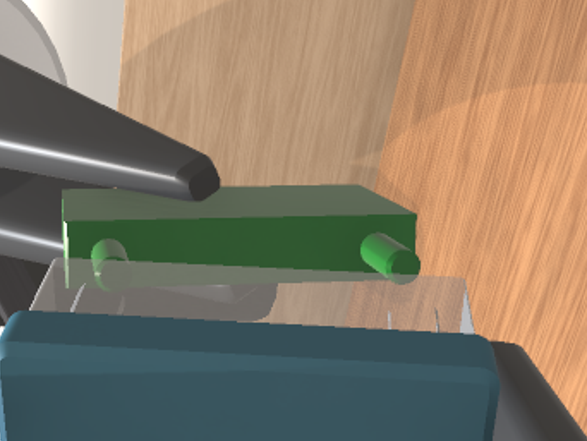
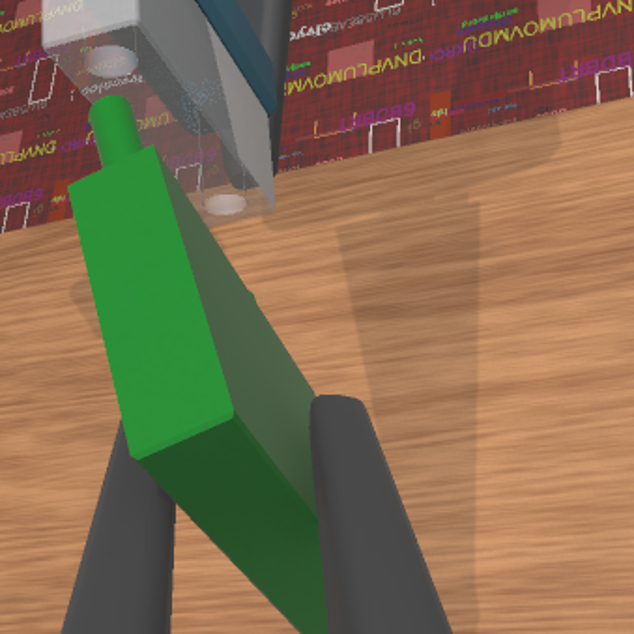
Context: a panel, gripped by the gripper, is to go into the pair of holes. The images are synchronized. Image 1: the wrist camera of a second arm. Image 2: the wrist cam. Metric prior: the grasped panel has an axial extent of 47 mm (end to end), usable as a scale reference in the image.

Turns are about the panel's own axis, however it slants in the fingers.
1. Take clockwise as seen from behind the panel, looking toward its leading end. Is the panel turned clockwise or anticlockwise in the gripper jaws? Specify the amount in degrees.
23.4° anticlockwise

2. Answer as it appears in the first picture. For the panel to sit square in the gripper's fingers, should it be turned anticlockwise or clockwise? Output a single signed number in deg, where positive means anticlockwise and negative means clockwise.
23.4

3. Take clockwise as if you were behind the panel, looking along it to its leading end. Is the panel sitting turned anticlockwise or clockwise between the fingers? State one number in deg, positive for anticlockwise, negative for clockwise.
23.4

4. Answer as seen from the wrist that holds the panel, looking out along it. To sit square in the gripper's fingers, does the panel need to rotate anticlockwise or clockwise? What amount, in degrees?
23.4° clockwise
